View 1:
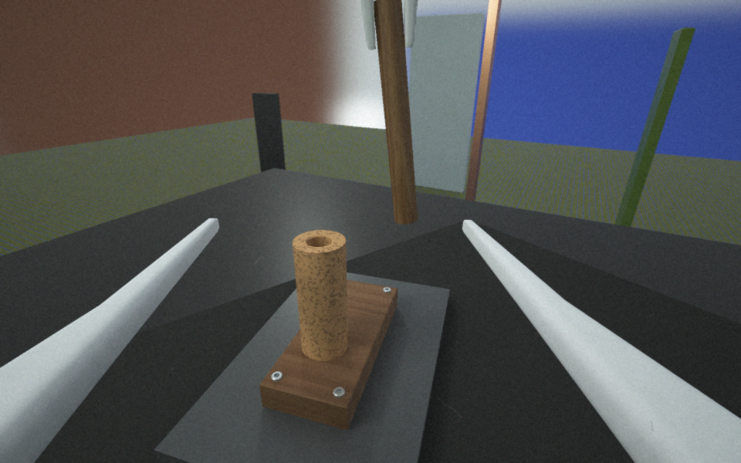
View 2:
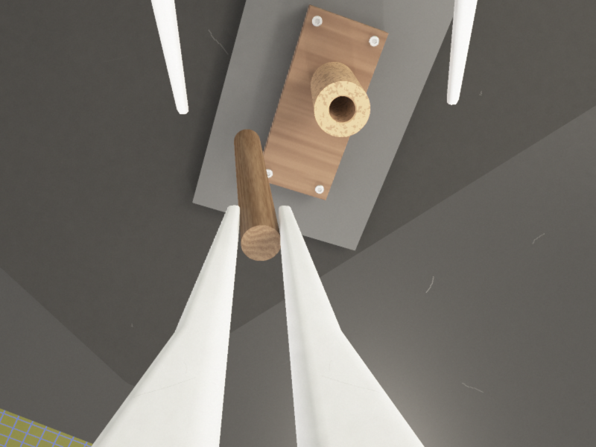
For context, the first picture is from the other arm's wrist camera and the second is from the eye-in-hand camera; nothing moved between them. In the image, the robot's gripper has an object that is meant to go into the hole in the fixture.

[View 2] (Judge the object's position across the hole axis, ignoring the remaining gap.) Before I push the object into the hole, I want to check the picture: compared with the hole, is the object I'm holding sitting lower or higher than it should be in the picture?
lower

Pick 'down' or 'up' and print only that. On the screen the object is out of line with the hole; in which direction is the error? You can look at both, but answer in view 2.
down

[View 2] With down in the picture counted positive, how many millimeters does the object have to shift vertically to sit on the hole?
-11.9 mm

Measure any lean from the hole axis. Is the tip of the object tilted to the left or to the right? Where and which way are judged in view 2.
The tip is tilted to the left.

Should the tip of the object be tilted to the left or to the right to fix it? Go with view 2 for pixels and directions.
The tip should be tilted to the right.

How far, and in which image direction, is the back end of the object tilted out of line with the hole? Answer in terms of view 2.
7° to the right

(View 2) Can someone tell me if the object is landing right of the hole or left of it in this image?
It's landing left of it.

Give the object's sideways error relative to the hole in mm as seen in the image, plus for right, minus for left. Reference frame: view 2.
-38.3 mm

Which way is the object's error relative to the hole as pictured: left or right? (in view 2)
Left

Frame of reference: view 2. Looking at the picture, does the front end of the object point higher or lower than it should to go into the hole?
higher

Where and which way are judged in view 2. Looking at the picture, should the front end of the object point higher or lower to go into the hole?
lower

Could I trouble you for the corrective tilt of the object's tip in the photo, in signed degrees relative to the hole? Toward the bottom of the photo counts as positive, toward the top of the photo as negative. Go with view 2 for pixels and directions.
+2°
